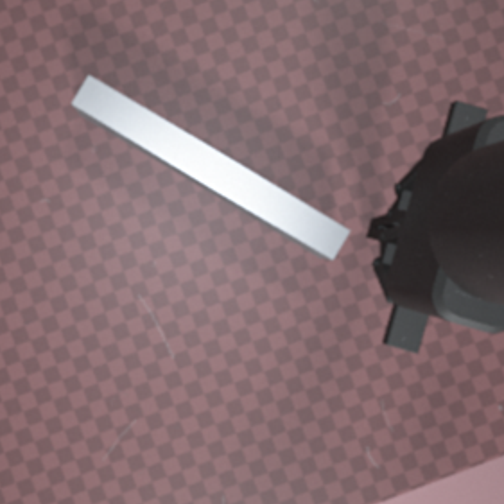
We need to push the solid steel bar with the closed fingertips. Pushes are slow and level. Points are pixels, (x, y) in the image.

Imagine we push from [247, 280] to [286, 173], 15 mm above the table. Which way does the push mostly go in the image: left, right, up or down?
up

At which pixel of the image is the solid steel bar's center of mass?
[209, 170]

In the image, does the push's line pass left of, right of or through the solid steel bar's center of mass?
Right of it

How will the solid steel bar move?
It slides, and turns counterclockwise by about 25° (seen from above).
